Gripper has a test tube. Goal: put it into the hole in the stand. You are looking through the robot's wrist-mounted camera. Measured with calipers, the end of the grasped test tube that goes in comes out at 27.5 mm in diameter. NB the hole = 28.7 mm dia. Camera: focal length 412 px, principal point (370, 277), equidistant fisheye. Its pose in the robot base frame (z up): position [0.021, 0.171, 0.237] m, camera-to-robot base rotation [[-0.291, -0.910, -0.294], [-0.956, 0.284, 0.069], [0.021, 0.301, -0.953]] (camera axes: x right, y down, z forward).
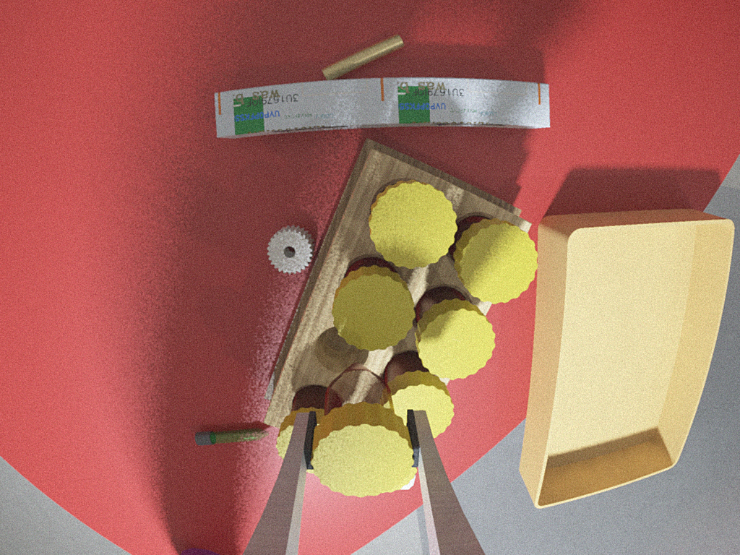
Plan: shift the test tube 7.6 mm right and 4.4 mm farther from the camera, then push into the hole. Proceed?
Not yet. That move goes the wrong way. Swing the test tube's rear end 2 degrees left, pivoting on its leading end. Move the test tube 7.6 mm left and 4.4 mm farther from the camera. Then guide it straight in.

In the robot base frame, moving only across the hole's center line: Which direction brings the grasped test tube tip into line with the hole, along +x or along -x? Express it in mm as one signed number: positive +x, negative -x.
-1.4

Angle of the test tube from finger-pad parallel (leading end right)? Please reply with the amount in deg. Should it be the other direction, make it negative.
-2

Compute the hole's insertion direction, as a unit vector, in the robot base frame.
[0.00, 0.00, -1.00]

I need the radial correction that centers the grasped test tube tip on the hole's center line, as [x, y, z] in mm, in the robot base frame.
[-1.4, 8.7, 0.0]

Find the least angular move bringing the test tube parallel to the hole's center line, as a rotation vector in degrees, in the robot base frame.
[-2, 1, 0]
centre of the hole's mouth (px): (341, 351)
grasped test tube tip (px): (356, 368)
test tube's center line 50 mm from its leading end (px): (360, 437)
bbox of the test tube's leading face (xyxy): [349, 362, 363, 375]
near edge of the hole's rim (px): (343, 327)
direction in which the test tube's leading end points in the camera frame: [-0.06, -0.30, 0.95]
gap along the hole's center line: 24.4 mm
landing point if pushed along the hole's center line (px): (356, 345)
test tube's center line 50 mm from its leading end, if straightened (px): (355, 437)
